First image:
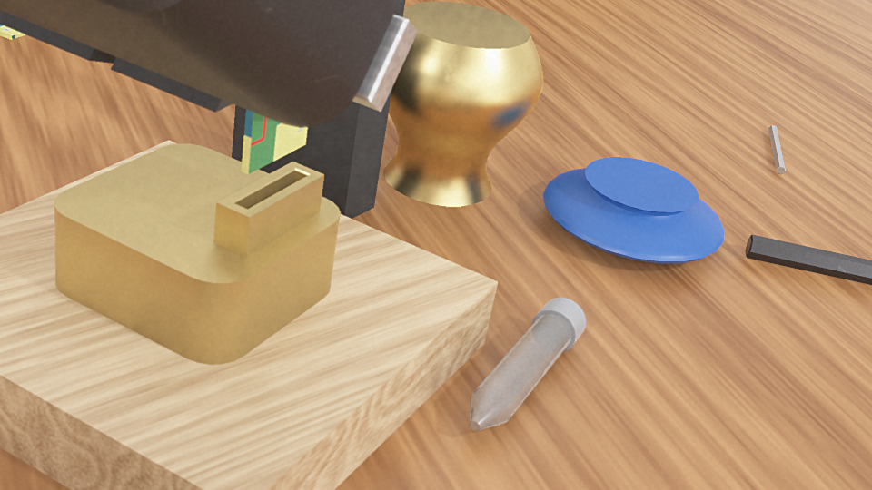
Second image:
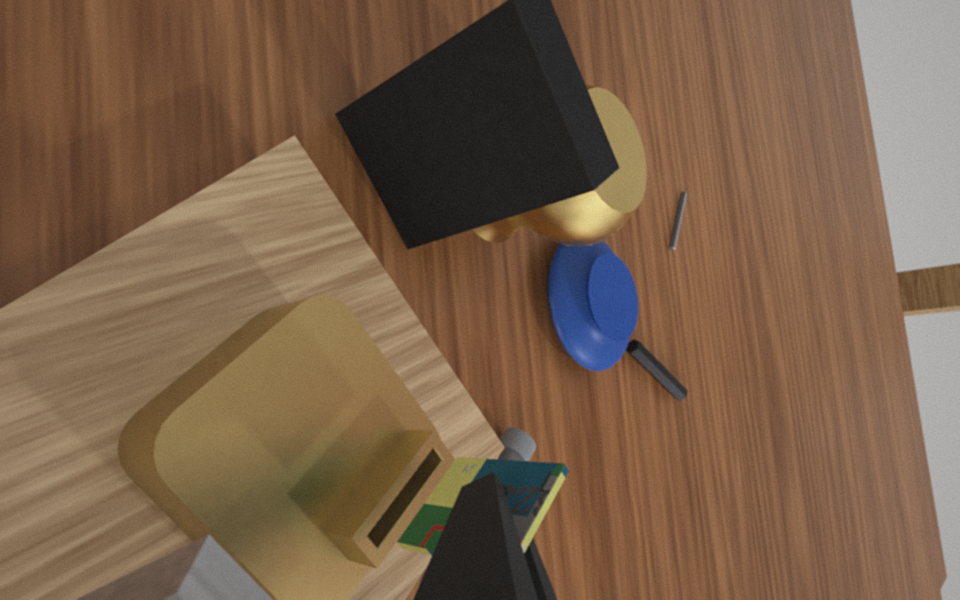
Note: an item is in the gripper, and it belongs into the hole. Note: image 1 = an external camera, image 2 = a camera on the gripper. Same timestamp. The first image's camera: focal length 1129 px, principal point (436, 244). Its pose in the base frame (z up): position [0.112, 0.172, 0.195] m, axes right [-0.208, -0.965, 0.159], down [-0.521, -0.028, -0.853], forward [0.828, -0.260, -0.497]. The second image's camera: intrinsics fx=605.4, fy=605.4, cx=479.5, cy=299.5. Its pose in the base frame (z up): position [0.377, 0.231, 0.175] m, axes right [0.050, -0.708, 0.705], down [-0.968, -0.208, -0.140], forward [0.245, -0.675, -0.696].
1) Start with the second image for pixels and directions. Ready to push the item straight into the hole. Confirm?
Yes. It's lined up and straight, so push it straight in.
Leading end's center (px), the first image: (274, 158)
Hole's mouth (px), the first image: (272, 187)
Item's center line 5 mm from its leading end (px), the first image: (276, 140)
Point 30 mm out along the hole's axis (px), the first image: (283, 78)
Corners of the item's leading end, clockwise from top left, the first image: (241, 172), (298, 142), (305, 145), (248, 175)
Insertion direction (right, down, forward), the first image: [-0.16, 0.85, 0.50]
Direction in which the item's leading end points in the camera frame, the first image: [-0.16, 0.85, 0.50]
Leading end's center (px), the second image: (430, 500)
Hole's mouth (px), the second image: (407, 495)
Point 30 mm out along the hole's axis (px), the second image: (500, 508)
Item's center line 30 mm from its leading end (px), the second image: (532, 514)
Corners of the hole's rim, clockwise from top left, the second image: (433, 447), (442, 459), (378, 548), (367, 535)
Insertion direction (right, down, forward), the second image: [-0.70, 0.14, 0.70]
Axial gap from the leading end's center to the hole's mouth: 8.6 mm
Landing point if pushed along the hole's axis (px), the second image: (406, 496)
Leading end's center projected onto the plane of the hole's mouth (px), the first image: (271, 188)
